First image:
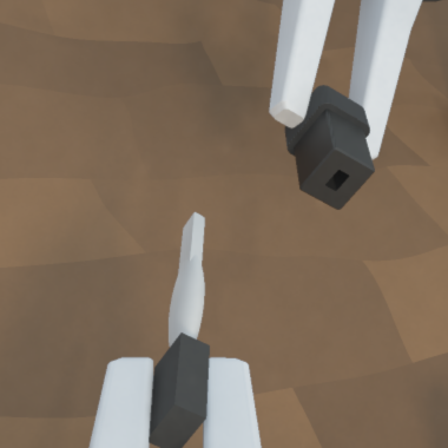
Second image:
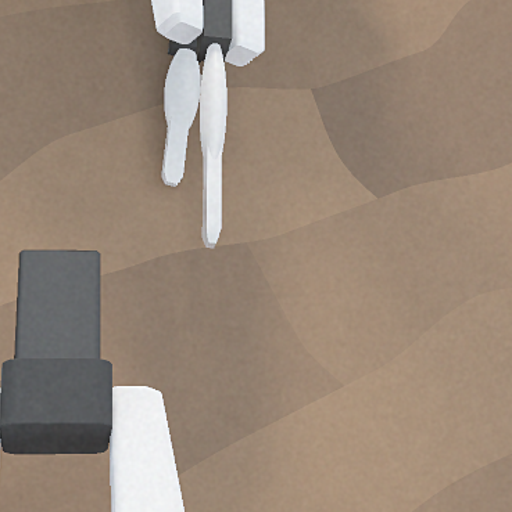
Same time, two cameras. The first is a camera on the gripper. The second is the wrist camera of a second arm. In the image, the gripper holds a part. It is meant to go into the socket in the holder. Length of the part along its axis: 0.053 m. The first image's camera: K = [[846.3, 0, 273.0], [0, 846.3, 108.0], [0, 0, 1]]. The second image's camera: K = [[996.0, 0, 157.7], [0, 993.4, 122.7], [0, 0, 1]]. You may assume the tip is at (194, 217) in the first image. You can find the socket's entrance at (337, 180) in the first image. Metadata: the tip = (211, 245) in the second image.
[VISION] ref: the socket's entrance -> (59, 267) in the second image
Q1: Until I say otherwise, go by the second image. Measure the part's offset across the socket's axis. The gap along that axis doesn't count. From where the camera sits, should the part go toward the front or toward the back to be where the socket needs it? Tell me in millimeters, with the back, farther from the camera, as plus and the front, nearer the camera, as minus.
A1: -18.8 mm
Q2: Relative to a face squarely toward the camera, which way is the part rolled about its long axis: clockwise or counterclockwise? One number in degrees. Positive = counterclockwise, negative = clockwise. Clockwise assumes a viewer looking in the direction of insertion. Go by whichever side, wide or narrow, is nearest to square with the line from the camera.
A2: 10
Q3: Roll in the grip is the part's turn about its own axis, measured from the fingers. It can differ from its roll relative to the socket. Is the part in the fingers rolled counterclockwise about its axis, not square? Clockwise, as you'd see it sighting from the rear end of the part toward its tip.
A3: No
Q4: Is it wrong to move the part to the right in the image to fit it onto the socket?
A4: Yes
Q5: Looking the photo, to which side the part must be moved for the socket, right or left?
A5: Left
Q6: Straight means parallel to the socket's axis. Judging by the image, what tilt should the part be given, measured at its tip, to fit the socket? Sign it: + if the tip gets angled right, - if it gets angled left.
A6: 4°
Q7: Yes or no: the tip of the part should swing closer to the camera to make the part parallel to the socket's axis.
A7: Yes
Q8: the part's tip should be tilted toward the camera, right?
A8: yes
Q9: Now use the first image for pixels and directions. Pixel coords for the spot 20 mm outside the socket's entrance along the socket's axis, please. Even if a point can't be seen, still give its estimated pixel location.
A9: (350, 241)
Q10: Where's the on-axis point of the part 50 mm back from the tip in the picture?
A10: (177, 413)
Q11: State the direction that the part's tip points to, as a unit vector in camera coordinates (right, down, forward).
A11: [-0.03, -0.45, 0.89]
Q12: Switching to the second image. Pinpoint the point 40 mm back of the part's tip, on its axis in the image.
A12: (214, 42)
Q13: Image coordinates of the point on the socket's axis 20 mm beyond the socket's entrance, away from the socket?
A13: (62, 145)
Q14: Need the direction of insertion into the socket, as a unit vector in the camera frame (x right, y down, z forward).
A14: [0.03, 0.85, -0.52]
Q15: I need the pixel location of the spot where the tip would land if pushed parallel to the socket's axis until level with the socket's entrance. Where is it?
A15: (215, 310)
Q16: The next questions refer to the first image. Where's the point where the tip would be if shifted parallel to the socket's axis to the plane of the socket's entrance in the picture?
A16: (195, 183)
